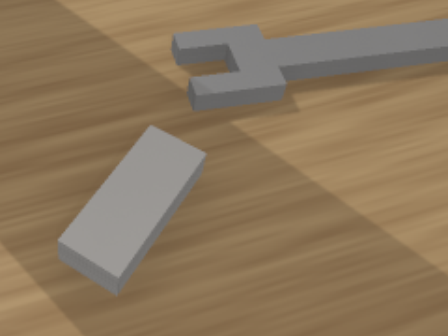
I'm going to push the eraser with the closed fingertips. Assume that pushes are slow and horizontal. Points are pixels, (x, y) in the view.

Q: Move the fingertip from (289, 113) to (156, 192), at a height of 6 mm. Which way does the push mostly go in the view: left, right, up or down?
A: left

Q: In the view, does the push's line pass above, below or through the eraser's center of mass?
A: Through it

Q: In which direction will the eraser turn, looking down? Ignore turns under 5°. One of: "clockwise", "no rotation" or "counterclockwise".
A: no rotation
